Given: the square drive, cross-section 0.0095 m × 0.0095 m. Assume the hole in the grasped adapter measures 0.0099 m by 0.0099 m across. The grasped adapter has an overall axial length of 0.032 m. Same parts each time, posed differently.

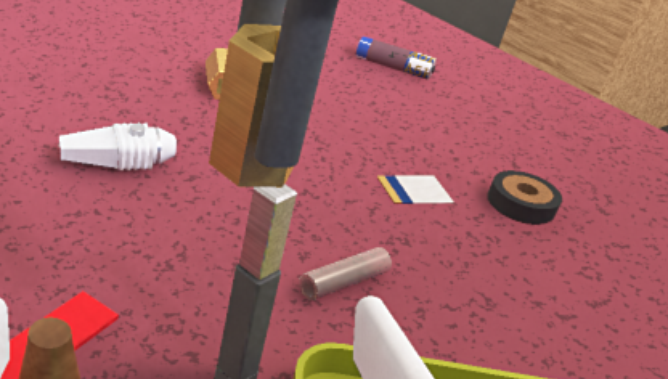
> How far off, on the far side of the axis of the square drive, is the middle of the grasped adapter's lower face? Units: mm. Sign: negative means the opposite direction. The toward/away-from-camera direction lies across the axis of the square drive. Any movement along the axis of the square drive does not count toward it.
-34

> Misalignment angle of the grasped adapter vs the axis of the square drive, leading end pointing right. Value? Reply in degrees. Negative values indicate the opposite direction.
-1

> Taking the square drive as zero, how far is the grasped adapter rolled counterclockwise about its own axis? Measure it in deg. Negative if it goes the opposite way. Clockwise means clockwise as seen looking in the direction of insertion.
-3

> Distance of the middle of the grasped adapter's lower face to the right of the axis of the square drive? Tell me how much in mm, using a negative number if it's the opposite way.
-7

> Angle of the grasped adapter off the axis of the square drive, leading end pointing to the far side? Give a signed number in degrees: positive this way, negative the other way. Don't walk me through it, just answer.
1

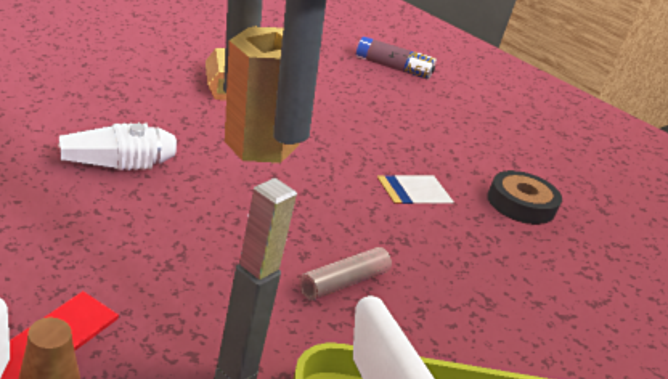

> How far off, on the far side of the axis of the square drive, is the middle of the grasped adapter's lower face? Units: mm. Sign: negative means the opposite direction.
1

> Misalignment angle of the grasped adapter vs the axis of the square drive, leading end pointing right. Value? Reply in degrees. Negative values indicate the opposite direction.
5

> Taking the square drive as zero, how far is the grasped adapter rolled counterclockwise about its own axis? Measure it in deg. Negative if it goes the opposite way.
-15

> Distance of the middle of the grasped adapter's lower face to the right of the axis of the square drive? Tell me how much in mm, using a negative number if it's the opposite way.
-7

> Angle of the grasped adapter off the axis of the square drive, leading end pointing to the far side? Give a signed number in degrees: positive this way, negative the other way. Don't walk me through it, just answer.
2

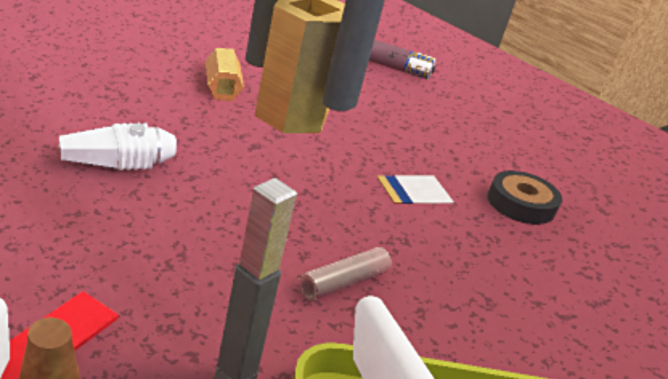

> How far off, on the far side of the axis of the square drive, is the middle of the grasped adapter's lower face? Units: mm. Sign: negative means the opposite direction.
0

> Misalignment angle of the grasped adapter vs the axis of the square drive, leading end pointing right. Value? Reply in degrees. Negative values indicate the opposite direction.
0

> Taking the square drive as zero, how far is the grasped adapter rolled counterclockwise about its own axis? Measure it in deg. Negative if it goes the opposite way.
0

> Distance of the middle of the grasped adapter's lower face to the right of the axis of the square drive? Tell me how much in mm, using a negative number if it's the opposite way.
0

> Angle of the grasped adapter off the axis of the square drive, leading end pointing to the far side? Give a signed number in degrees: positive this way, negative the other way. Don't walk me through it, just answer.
0

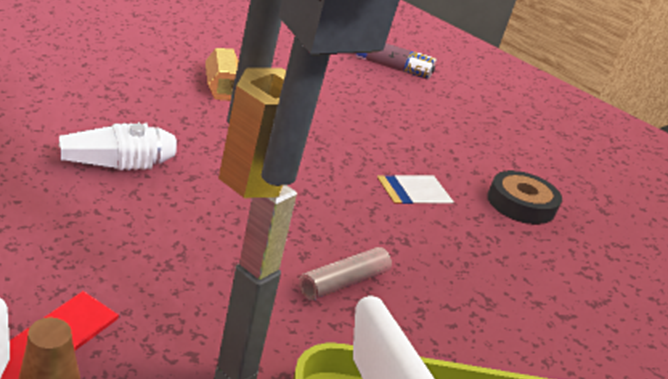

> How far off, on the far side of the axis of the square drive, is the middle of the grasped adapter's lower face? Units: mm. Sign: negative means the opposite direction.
1

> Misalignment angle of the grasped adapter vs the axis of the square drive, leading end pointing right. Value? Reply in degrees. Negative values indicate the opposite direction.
-2

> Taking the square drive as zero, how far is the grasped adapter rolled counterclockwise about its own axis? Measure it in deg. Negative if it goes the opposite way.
1

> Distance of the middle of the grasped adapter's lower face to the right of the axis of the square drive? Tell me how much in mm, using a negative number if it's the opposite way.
-7

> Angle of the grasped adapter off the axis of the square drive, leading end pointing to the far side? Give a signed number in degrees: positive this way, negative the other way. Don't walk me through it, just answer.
3

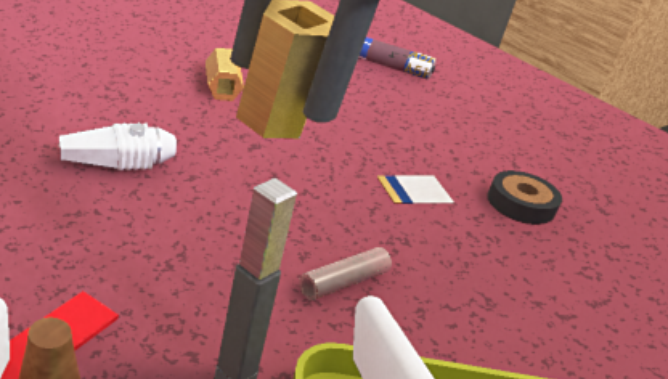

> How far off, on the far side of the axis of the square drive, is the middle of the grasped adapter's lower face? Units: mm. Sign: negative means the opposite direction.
2

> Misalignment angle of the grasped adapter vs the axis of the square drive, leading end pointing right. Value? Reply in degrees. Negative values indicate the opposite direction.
-5

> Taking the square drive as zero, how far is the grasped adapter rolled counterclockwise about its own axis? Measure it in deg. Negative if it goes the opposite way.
2

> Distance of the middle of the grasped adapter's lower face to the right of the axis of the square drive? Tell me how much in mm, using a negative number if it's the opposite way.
-5

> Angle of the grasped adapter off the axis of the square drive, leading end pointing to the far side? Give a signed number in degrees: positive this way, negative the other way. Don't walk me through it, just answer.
4

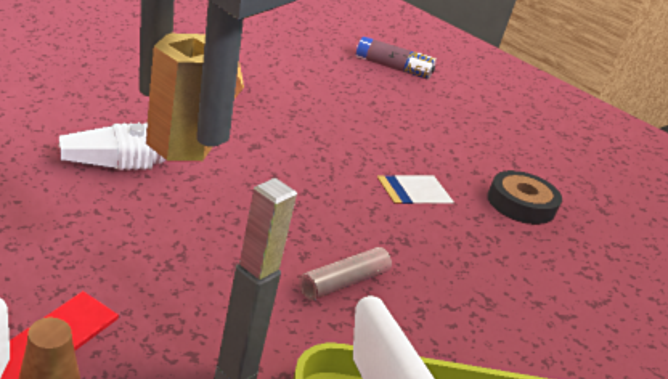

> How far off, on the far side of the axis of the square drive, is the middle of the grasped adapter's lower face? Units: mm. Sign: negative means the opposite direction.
8

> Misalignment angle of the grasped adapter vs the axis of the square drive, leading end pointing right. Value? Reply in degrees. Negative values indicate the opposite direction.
0

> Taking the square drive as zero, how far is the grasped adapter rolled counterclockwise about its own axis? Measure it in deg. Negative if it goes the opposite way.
-2

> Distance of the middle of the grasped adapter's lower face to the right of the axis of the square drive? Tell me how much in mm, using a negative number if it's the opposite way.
-30

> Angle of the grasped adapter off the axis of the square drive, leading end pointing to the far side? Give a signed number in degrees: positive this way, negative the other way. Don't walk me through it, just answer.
0

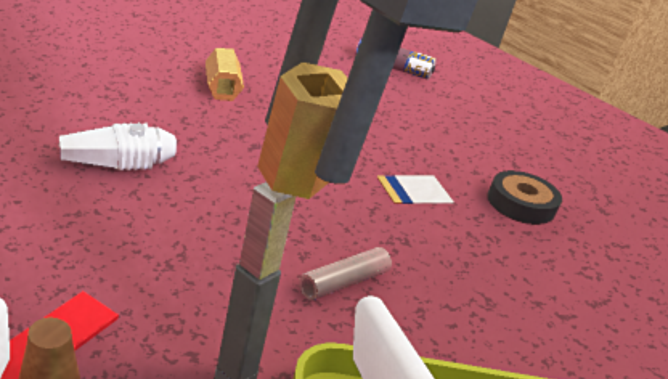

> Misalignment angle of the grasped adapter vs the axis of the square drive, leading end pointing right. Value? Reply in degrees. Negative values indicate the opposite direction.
-3

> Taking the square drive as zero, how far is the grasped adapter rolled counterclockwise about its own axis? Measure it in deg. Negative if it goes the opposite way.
-21

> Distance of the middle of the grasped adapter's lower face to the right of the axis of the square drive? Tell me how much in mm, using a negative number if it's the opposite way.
4

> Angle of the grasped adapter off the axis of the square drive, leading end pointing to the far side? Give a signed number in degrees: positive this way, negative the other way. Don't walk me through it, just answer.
7

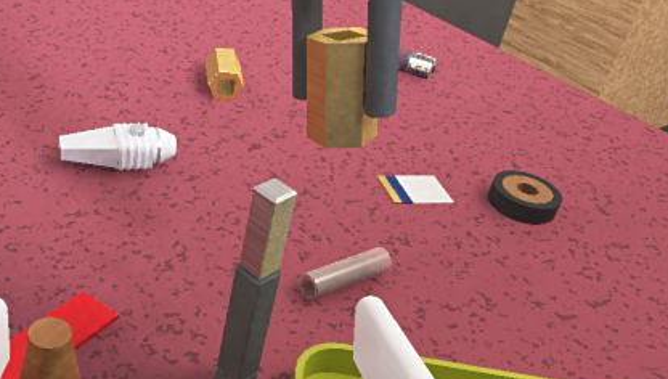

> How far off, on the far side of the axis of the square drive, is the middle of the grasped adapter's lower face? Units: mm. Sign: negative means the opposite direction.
23

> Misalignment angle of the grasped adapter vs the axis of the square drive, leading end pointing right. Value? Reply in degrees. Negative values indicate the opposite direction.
12

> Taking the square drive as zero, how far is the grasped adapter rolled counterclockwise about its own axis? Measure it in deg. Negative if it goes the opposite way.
-19

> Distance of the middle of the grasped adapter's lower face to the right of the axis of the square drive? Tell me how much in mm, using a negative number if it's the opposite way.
16

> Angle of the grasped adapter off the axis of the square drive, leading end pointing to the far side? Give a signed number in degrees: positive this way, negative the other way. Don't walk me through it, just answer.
-8
